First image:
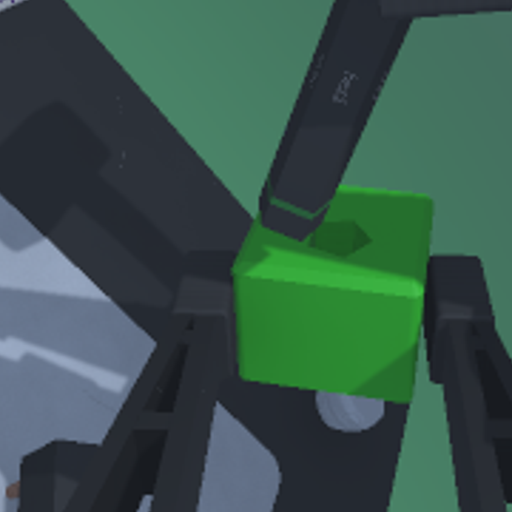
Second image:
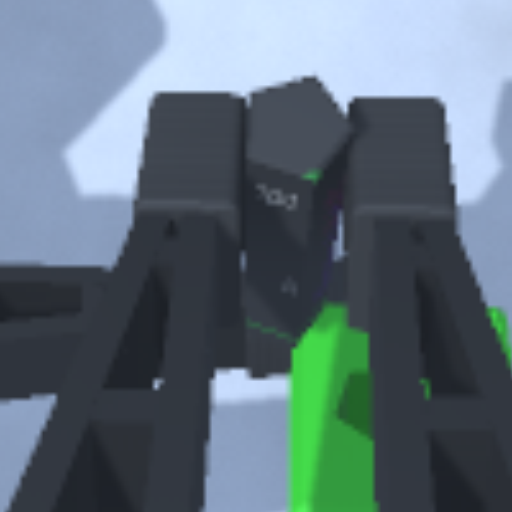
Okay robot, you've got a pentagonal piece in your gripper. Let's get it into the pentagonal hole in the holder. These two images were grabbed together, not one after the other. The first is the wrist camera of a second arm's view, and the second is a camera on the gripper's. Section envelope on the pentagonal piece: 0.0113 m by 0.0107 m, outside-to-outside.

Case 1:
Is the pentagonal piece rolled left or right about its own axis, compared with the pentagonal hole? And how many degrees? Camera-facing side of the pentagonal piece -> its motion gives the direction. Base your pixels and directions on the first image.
Right, 18°

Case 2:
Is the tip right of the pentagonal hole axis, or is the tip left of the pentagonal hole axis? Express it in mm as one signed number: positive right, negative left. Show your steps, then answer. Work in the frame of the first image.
Tip at [286, 219], pentagonal hole at [338, 237]
Gap along the axis ≈ 12.4 mm
Pushed straight in, it lands at [287, 278]
Its miss has a component of 50.6 px left
Scale that way ≈ 5.58 px/mm
Offset = 50.6 / 5.58 = 9.1 mm
Answer: -9.1

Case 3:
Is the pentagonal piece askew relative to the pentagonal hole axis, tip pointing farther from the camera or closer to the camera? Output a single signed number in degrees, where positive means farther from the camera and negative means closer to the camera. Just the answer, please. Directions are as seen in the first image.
+2

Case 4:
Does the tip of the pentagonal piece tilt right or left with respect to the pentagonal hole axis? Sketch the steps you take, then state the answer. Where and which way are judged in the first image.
Tip at [286, 219]
30 mm back along its center line: [351, 62]
If it were straight, that would be at [283, 48]
The difference has a component of 68.3 px right
At about 6.95 px/mm, that's 68.3 / 6.95 = 9.8 mm
Its tail end leans asin(9.8 / 30) = 19° that way, so its tip points left
Answer: Left

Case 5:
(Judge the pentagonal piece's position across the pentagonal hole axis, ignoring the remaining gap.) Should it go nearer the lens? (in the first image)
No
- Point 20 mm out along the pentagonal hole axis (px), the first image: [341, 143]
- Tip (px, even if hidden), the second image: [281, 308]
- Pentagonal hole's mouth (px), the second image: [377, 403]
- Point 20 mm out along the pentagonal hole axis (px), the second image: [385, 319]
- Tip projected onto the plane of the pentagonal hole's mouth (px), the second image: [280, 360]
